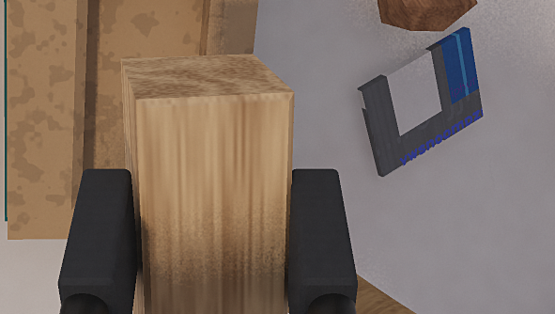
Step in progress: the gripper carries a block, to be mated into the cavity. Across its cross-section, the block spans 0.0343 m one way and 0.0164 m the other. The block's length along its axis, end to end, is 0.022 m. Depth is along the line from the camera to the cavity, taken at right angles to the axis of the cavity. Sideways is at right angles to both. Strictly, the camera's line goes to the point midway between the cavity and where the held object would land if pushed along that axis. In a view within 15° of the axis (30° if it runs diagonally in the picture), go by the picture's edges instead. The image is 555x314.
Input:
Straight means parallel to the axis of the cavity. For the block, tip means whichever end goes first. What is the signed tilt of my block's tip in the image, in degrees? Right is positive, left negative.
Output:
1.6°
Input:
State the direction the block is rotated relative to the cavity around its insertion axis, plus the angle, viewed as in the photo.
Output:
counterclockwise, 5.3°
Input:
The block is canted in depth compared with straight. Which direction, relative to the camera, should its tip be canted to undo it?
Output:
Toward the camera
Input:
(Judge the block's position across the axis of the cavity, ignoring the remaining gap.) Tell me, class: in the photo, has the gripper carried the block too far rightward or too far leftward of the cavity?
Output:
It has carried it too far leftward.
